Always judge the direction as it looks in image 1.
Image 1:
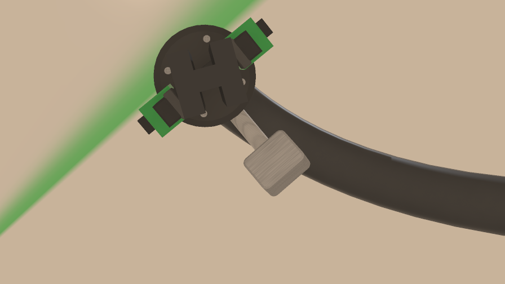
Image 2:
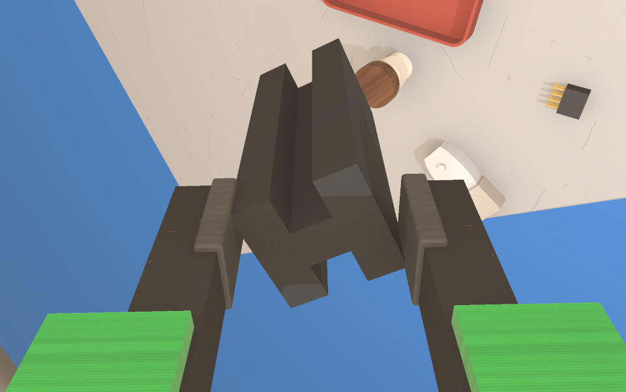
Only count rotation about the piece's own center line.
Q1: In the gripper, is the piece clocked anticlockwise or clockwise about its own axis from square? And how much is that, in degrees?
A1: Clockwise, 24°

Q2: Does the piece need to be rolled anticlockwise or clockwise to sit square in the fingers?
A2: Anticlockwise
